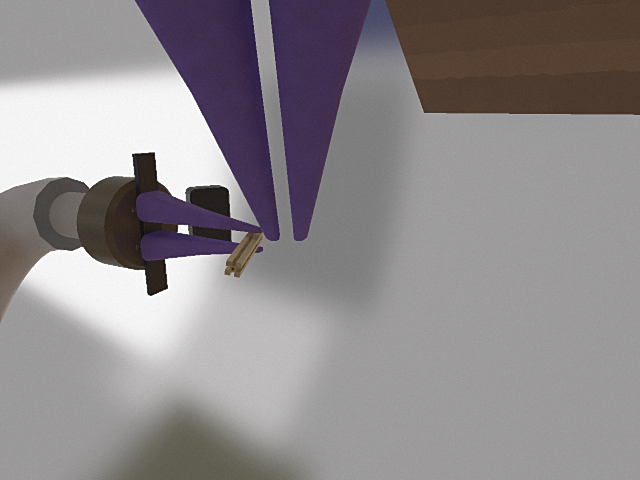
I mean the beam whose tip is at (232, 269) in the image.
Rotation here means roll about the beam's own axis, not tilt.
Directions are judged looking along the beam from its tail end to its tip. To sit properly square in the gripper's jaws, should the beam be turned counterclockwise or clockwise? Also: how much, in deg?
clockwise, 12°
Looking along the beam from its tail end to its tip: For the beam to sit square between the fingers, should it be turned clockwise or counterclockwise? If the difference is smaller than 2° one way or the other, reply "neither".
clockwise
